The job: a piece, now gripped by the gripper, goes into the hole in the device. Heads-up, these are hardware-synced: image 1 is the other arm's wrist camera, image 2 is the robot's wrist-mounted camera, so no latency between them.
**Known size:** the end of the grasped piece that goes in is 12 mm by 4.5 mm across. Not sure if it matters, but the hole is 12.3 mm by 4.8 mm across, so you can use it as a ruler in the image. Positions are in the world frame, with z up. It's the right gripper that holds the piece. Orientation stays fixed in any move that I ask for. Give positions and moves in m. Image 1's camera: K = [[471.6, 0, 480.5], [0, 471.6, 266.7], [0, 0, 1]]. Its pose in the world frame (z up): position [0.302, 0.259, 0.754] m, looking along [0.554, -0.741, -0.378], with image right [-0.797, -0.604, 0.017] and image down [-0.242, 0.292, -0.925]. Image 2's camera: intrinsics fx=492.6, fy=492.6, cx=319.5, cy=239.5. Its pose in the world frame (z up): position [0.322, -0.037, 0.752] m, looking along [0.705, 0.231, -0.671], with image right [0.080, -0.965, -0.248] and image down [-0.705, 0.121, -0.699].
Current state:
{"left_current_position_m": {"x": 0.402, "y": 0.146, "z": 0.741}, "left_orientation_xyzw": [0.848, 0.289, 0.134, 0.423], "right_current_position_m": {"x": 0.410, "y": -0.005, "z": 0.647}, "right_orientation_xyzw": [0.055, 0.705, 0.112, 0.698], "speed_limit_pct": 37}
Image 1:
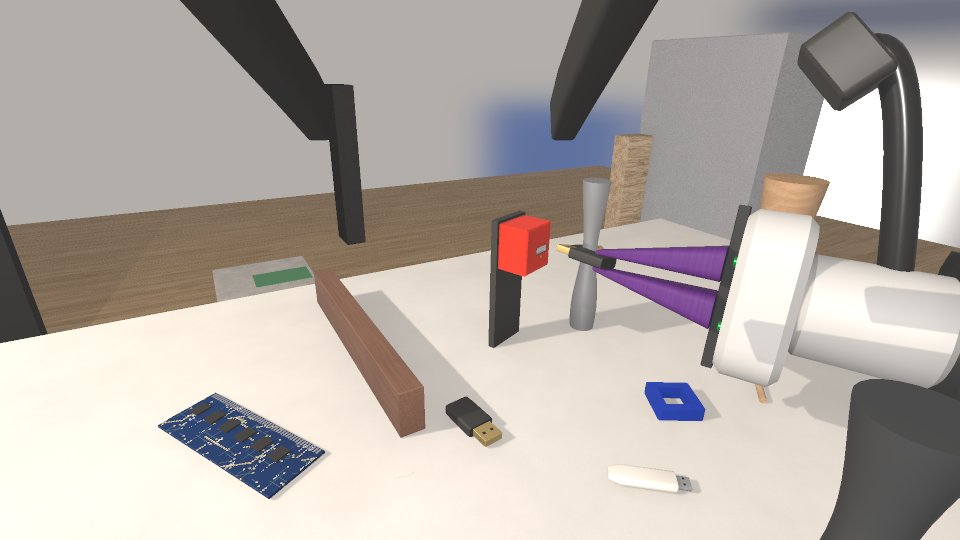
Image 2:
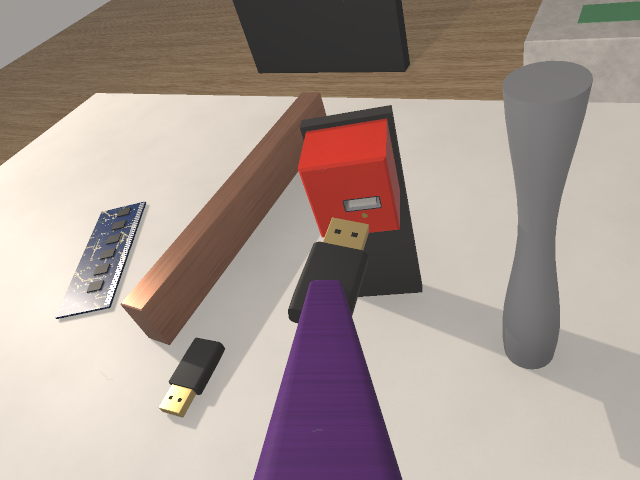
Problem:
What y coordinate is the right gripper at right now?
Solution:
-0.005
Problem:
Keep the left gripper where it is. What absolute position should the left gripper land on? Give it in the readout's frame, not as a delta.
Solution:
{"x": 0.402, "y": 0.146, "z": 0.741}
